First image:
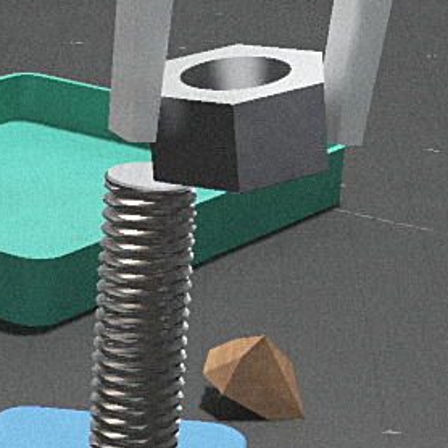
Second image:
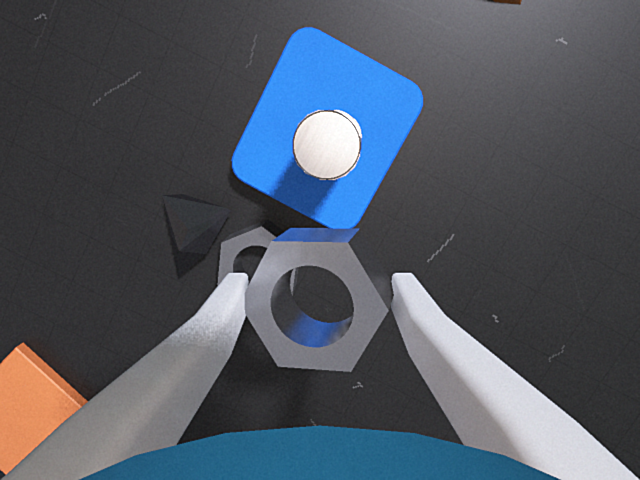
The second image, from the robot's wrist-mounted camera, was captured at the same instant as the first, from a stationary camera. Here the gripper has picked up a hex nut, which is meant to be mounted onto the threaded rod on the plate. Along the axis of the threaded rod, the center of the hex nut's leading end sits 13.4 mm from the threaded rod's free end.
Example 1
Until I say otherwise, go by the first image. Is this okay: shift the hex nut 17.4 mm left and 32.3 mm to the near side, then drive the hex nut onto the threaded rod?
No. That move goes the wrong way. Tilt the hex nut's tail end 8.5° right and 4.2° to the far side, pivoting on its leading end. Shift the hex nut 17.4 mm left and 32.3 mm to the far side. Then guide it straight on.
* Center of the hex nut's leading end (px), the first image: (241,159)
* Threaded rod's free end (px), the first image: (151,174)
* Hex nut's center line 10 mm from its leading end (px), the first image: (238,109)
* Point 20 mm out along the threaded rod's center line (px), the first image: (157,79)
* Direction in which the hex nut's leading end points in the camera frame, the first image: [0.11, 0.92, 0.37]
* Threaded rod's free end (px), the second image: (326,145)
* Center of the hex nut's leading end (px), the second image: (327,286)
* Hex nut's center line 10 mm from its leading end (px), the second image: (318,298)
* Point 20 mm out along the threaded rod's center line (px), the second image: (321,149)
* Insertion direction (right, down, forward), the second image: [0.07, -0.22, 0.97]
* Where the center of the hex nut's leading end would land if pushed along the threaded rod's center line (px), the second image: (329,272)
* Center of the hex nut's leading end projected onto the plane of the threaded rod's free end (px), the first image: (236,227)

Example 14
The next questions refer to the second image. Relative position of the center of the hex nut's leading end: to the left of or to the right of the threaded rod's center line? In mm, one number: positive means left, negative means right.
-1.0
